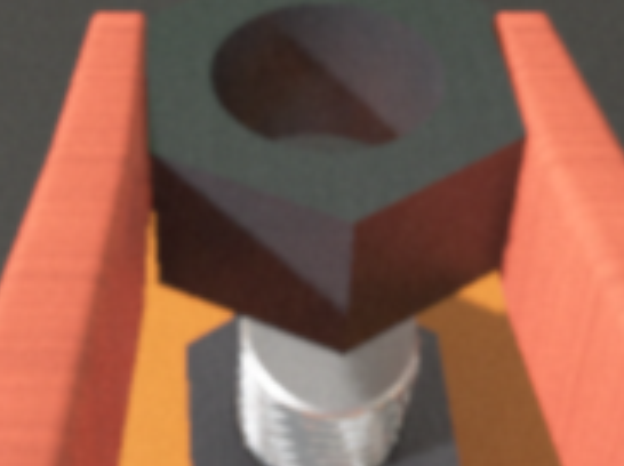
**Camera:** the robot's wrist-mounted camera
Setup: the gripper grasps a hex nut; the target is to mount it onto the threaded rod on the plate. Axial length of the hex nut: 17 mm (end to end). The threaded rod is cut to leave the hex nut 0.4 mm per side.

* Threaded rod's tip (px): x=331, y=330
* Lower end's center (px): x=319, y=206
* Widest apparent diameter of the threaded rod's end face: 167 px
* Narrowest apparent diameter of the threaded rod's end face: 150 px
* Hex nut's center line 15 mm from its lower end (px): x=325, y=89
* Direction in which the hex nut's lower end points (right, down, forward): [0.02, 0.76, 0.65]
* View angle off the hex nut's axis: 45°
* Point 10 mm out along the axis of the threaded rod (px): x=338, y=287
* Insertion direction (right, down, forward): [0.00, 0.59, 0.81]
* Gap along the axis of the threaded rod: 21 mm
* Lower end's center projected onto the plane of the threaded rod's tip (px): x=307, y=305
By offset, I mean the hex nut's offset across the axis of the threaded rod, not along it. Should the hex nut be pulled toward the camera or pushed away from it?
pulled
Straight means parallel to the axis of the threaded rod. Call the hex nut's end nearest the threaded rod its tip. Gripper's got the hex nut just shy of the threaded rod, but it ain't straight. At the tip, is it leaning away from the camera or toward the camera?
Toward
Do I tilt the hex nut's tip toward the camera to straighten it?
No.
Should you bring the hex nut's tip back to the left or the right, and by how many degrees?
The left, 3°
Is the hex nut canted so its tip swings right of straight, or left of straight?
Right
